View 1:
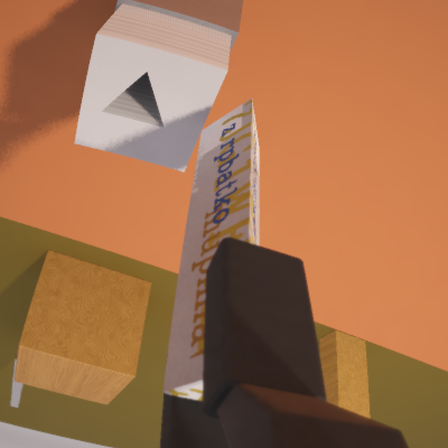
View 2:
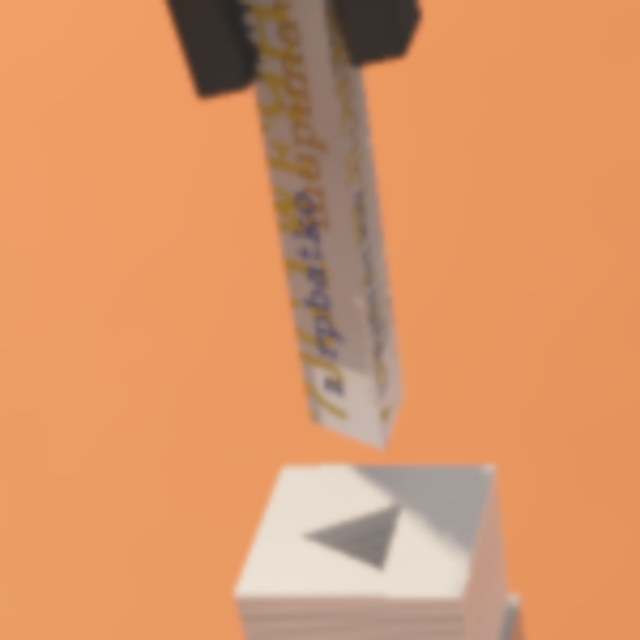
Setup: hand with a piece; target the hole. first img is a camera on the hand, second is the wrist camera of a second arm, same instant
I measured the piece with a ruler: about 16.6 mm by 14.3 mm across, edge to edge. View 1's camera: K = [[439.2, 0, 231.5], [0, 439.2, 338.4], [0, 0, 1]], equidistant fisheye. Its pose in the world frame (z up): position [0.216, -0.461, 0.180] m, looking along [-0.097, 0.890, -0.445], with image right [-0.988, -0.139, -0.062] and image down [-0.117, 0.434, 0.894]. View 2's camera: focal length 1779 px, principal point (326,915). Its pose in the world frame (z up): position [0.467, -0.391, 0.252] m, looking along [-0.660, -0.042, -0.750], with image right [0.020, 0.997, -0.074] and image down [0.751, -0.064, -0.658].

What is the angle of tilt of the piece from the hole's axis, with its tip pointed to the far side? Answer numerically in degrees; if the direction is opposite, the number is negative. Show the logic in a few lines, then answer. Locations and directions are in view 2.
If it were straight, the piece would be seen about 58° from end-on
It's seen about 57° from end-on
Its rear end leans 58 - 57 = 1° to the near side, so its tip points to the far side
=> 1
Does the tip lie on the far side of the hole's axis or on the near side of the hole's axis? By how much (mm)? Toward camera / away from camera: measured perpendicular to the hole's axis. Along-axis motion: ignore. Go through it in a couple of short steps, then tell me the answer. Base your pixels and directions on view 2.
View 2: tip at (366,423), hole at (361,535)
View 1: tip at (237,125), hole at (137,103)
Let g be the gap along the axis, d the offset away from view 2's camera, and s the offset to the right in view 2
s ≈ 3.7 mm
In view 2 it looks 17.9 mm out along the axis: 0.82 g + 0.58 d = 17.9
In view 1 it looks 26.3 mm across the axis (right is positive): 0.93 d + 0.37 s = 26.3
Solving: g = 2.9 mm, d = 26.8 mm
=> 26.8 mm to the far side
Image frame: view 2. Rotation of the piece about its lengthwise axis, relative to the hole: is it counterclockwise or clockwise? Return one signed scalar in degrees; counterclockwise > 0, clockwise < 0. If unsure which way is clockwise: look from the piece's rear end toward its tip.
0
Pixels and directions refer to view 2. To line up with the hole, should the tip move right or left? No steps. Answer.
left
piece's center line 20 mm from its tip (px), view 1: (234,171)
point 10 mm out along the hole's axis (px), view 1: (129,122)
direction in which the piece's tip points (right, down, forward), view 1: [0.04, -0.86, 0.50]
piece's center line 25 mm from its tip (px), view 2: (346,284)
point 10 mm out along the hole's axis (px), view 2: (352,482)
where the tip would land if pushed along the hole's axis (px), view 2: (368,437)
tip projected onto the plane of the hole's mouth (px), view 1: (238,120)
